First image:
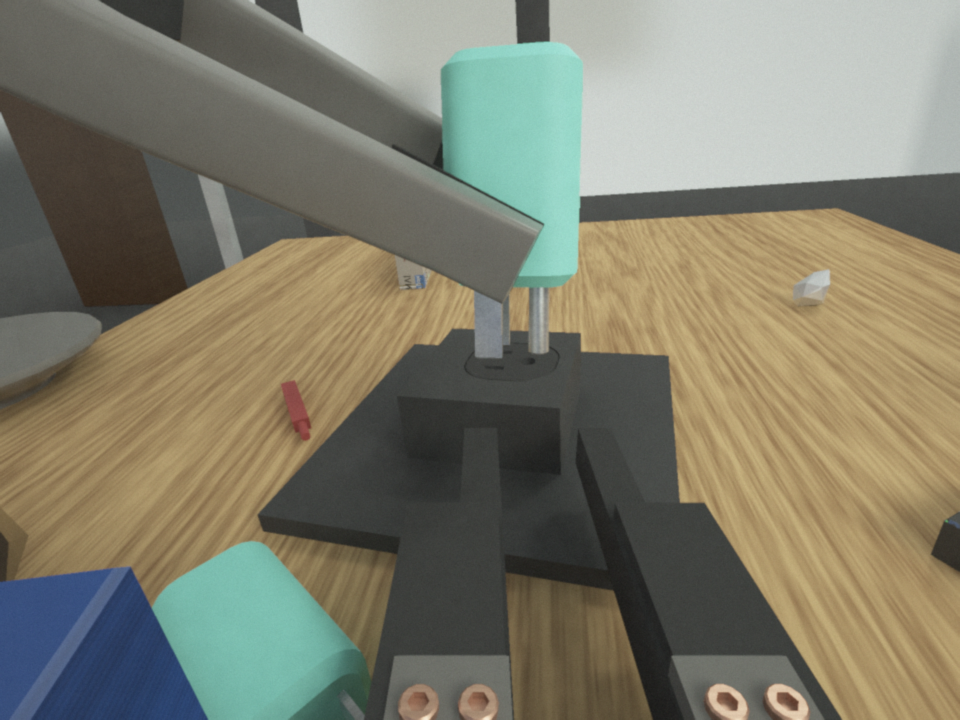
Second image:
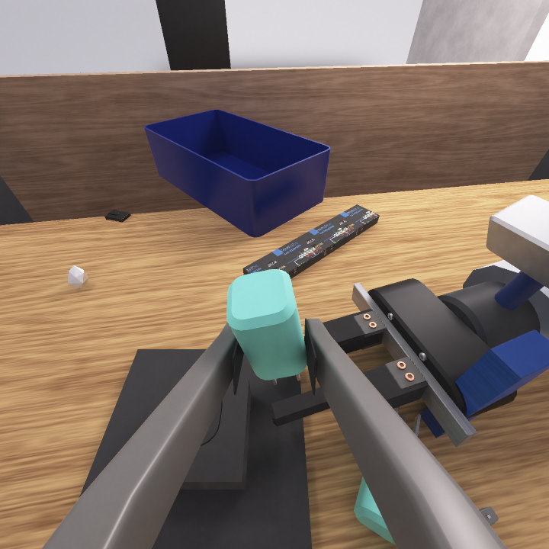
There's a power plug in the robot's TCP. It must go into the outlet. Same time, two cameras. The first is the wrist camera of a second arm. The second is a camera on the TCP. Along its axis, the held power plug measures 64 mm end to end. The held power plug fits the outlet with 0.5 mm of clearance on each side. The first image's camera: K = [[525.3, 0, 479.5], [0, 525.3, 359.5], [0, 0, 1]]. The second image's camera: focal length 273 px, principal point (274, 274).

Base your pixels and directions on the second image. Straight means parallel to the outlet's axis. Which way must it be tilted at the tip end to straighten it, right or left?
left
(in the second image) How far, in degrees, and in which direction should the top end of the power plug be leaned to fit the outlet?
11° to the right
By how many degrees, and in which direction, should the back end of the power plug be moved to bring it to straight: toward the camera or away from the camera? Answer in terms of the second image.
4°, toward the camera
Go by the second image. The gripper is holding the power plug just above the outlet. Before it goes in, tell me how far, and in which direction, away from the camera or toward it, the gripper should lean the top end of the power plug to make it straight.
4 degrees, toward the camera
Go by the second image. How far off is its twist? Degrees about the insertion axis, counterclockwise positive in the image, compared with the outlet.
+6
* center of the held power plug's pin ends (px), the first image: (514, 352)
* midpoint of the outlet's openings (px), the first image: (511, 360)
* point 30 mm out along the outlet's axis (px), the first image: (507, 280)
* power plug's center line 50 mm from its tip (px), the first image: (514, 131)
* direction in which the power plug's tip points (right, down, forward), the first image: [0.02, 0.97, 0.26]
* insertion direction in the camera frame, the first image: [0.08, 0.90, 0.43]
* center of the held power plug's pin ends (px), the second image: (285, 368)
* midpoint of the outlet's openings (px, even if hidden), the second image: (195, 414)
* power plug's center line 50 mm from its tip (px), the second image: (265, 313)
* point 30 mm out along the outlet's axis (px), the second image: (183, 393)
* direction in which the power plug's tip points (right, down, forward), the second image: [0.20, 0.70, 0.69]
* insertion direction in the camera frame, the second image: [0.00, 0.71, 0.70]
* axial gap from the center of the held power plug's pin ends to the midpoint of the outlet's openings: 29 mm
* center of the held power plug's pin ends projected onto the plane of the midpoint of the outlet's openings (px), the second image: (284, 390)
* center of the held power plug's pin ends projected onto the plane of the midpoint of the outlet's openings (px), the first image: (519, 449)
